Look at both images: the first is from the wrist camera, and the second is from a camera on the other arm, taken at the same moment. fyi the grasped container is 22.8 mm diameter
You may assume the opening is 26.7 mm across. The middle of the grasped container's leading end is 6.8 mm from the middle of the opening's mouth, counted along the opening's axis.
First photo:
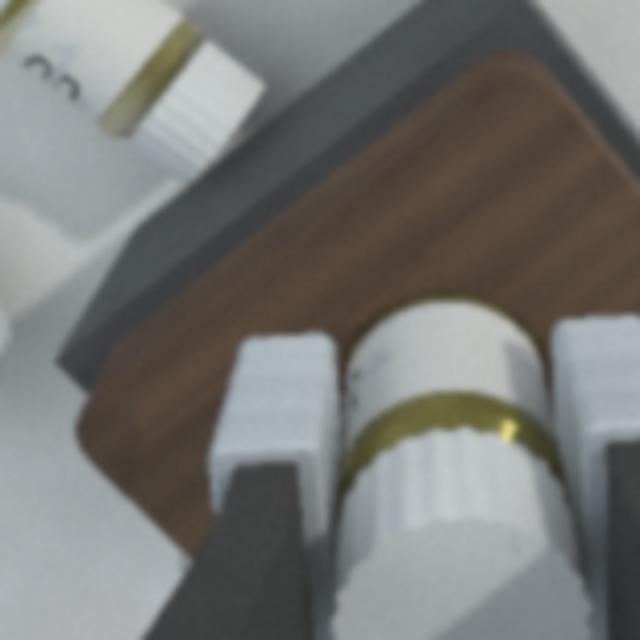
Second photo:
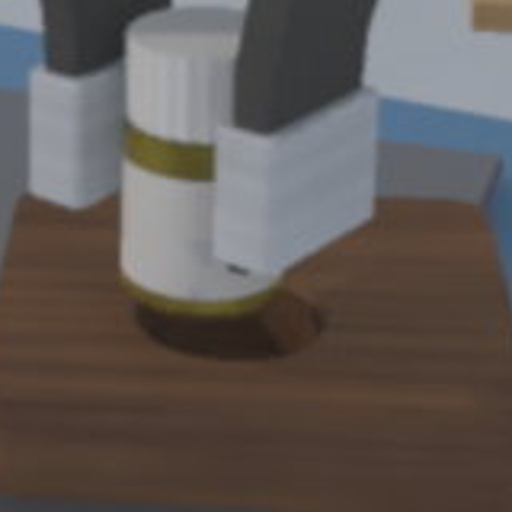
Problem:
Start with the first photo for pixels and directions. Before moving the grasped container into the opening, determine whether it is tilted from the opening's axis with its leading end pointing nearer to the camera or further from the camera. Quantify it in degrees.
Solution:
0°
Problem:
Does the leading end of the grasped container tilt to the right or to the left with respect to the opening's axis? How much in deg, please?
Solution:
0°
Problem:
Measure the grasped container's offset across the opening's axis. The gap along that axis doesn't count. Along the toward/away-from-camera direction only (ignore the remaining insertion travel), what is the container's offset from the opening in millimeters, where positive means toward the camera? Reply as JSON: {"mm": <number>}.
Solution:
{"mm": 7.0}
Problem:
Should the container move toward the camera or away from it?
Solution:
away
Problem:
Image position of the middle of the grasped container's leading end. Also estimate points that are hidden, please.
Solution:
(444,373)
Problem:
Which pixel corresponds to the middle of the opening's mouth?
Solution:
(442,393)
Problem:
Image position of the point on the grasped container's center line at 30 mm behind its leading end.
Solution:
(456,550)
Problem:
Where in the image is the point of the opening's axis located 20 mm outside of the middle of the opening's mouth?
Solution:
(449,496)
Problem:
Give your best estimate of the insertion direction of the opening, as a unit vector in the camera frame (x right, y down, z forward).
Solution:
[-0.03, -0.25, 0.97]
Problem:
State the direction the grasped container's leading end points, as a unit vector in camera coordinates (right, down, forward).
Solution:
[-0.03, -0.25, 0.97]
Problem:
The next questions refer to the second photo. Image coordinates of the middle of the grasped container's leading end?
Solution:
(201,288)
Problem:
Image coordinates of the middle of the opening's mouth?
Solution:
(230,314)
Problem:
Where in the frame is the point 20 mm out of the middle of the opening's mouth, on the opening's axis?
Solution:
(233,190)
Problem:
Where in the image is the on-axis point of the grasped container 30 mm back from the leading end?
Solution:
(205,94)
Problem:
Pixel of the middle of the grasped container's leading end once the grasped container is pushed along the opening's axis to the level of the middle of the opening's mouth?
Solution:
(200,331)
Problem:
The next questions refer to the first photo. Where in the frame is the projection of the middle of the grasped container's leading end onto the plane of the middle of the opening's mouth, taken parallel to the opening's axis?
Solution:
(442,344)
